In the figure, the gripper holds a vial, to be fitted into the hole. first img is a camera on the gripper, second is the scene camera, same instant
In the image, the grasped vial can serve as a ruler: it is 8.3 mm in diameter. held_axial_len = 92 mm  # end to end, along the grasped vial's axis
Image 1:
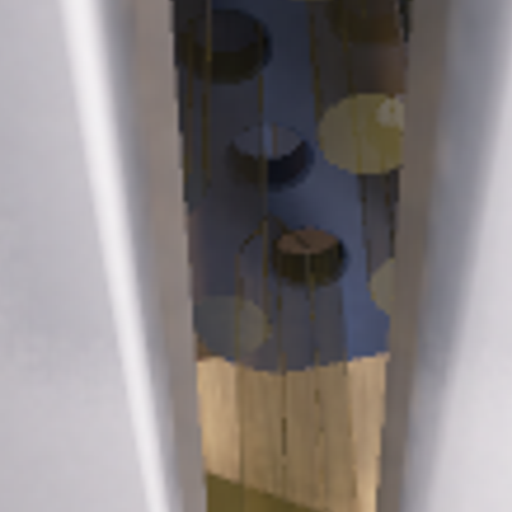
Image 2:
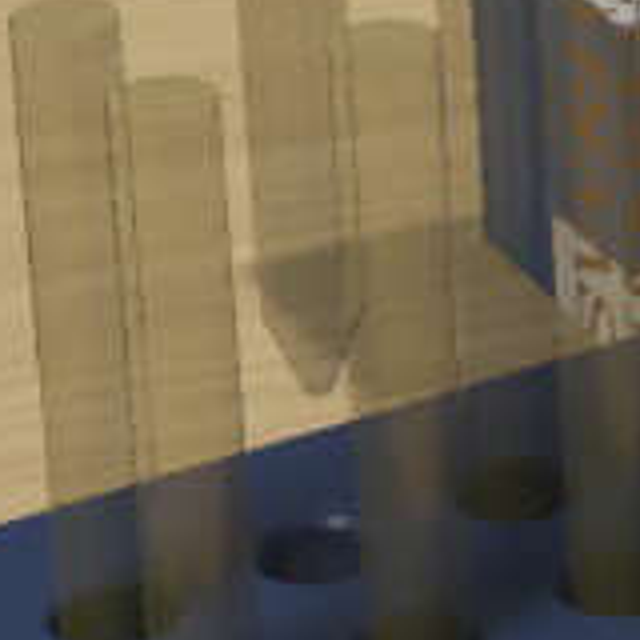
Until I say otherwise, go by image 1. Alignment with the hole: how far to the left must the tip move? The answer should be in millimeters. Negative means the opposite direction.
0.1
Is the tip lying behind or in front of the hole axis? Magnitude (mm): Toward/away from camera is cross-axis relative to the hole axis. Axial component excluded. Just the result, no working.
In front, 0.8 mm
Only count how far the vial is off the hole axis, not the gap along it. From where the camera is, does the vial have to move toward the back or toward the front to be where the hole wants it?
back
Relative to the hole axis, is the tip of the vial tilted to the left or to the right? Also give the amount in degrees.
0°
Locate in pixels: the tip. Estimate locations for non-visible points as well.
(271, 221)
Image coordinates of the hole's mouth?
(269, 159)
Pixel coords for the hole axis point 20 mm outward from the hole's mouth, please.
(272, 257)
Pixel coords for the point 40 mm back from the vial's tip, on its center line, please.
(280, 467)
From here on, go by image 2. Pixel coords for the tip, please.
(318, 391)
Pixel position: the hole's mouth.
(318, 550)
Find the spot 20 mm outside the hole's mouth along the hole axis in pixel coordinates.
(302, 324)
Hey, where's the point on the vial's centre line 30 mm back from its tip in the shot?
(294, 43)
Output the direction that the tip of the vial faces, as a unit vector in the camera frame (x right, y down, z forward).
[0.04, 0.94, 0.32]
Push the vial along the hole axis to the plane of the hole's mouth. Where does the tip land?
(328, 548)
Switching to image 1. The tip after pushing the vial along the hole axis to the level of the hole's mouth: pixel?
(269, 153)
